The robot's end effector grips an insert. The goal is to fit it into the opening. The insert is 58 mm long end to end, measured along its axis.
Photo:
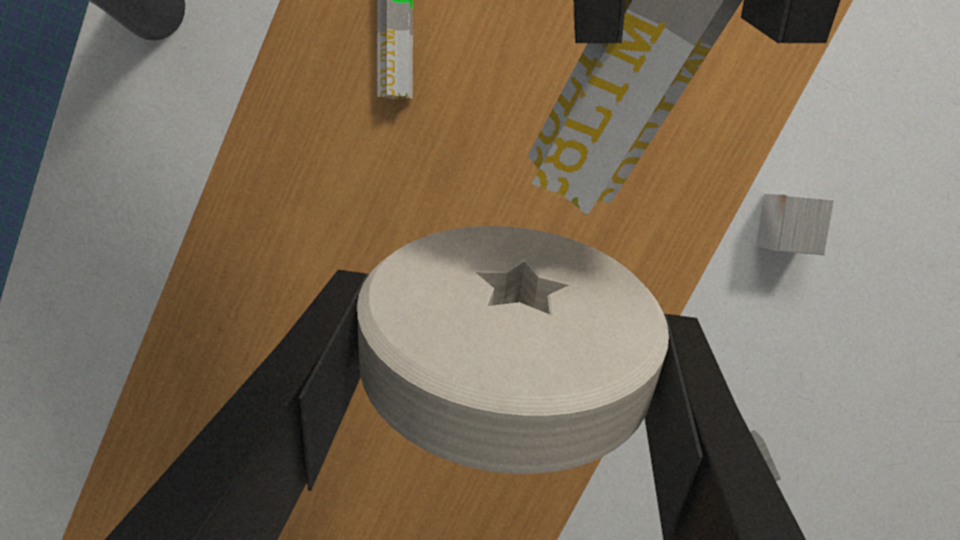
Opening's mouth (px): (521, 285)
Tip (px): (566, 184)
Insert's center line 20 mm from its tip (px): (623, 87)
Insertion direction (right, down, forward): [-0.08, 0.84, 0.53]
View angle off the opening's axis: 57 degrees
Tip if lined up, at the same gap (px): (535, 185)
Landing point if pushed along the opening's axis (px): (550, 283)
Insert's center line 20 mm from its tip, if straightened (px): (585, 75)
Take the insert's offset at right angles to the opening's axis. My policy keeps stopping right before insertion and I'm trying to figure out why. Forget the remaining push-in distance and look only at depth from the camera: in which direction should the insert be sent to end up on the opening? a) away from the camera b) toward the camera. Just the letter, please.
b
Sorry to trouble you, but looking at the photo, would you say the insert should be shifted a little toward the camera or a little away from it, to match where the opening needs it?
toward
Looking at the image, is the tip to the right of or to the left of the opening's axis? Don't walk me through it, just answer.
Right
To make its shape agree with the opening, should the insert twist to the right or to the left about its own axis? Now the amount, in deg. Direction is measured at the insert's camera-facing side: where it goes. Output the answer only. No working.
10 degrees right
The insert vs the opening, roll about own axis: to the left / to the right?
Left
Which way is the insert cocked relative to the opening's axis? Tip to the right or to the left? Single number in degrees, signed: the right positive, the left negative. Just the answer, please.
-20
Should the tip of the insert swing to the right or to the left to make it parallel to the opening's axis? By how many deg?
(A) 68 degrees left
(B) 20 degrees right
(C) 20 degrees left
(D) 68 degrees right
B
